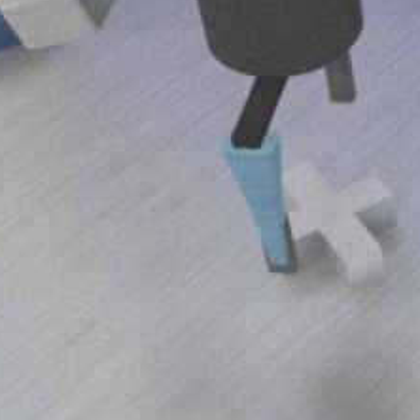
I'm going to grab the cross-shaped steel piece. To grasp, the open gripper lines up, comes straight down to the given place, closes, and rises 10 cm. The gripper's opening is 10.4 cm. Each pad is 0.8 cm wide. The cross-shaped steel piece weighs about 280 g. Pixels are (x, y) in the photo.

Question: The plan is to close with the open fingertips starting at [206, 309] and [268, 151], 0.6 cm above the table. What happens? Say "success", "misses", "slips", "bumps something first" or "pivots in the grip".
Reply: misses
